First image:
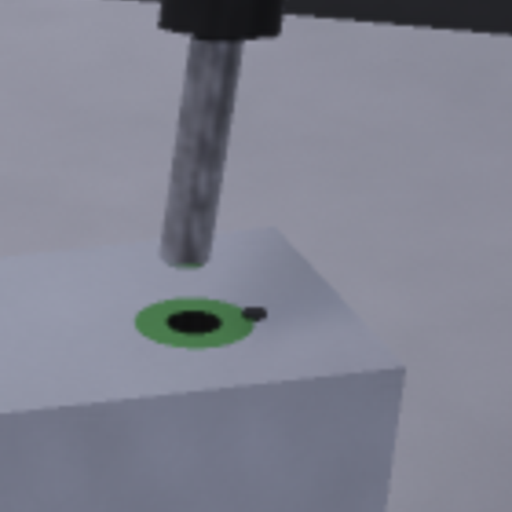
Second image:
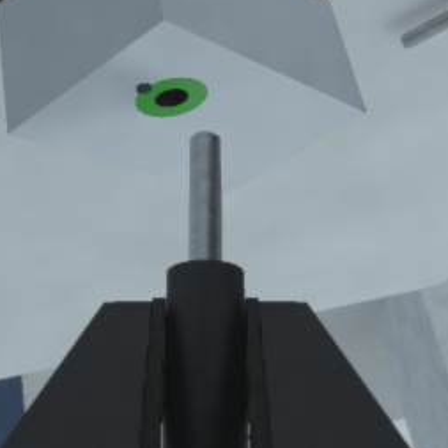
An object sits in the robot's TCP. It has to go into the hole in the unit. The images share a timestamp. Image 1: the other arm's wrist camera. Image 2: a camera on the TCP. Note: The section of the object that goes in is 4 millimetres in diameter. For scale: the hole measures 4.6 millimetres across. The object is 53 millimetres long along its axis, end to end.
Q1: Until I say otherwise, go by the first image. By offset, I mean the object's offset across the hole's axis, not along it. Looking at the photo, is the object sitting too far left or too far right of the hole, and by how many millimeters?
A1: Too far left, 1 mm
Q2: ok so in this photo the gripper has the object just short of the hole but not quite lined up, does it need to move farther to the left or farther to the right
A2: farther to the right
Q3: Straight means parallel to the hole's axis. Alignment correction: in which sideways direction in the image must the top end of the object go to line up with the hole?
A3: Left
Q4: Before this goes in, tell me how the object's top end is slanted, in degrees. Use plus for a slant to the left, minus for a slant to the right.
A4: -5°
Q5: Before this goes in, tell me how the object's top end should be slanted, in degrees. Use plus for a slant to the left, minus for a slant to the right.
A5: +5°
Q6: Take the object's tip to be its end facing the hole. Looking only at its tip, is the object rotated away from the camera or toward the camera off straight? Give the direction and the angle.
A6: Toward the camera, 10°
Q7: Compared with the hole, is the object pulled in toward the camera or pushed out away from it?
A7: Pulled in
